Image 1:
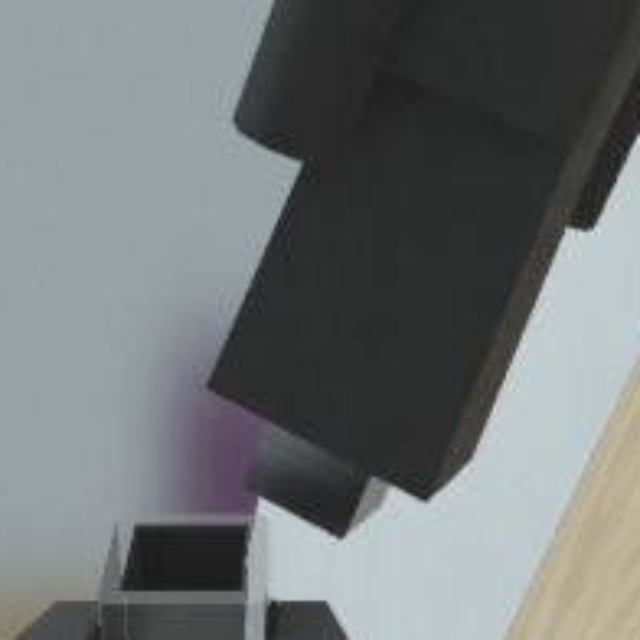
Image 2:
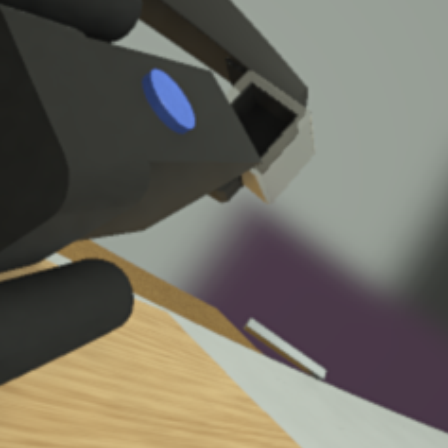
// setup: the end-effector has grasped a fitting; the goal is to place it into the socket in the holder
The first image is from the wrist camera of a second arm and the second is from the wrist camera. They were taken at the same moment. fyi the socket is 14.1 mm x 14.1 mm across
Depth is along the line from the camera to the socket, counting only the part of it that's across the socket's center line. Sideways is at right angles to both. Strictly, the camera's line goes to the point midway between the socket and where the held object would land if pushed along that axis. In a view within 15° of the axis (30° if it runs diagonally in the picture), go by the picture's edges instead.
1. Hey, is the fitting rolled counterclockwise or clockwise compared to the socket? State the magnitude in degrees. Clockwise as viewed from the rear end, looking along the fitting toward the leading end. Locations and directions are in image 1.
24° clockwise
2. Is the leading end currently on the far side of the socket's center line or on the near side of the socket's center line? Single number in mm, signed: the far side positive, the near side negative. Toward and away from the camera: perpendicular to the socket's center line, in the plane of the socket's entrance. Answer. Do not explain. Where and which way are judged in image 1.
-1.9
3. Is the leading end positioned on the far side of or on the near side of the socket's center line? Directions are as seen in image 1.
near side
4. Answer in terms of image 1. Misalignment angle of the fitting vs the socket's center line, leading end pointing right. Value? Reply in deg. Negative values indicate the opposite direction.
-21
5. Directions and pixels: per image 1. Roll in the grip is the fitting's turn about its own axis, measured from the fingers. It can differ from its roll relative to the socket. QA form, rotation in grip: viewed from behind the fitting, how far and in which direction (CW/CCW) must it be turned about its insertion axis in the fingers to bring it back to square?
31° CW
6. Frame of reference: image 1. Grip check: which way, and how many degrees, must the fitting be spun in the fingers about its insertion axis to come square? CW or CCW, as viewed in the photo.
CW 31°
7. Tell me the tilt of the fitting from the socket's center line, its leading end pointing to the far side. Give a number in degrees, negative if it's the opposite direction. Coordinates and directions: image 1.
-5
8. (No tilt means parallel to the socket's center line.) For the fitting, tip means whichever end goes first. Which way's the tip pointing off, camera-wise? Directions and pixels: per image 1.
Toward the camera.
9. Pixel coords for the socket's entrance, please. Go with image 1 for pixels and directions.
(187,556)
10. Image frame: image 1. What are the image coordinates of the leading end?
(312,499)
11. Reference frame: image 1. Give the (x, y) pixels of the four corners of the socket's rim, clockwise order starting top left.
(138,526), (246,526), (240,588), (124,588)
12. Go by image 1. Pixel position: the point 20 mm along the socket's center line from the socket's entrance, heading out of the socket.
(179,415)
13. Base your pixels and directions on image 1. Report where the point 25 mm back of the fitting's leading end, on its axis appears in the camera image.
(389,315)
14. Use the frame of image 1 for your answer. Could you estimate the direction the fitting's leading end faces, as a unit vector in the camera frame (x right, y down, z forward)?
[-0.36, 0.87, 0.34]
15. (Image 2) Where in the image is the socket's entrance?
(253,120)
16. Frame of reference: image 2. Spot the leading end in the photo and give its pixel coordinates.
(197,153)
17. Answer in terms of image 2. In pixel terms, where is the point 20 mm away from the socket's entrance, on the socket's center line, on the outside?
(239,79)
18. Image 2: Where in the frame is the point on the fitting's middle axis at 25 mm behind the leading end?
(140,152)
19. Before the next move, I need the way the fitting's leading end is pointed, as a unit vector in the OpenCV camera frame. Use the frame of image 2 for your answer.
[0.49, -0.03, 0.87]
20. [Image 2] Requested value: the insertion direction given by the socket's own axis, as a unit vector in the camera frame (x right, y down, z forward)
[0.34, 0.32, 0.89]
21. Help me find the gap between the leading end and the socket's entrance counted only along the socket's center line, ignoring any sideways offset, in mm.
8.9
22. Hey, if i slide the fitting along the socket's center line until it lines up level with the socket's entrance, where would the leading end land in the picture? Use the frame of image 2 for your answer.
(206,167)
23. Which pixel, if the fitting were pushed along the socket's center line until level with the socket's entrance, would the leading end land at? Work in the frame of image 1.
(312,560)
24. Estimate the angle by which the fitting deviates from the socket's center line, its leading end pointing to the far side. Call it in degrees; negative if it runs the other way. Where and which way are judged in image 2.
14
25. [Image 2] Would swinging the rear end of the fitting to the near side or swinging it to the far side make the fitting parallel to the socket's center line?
far side
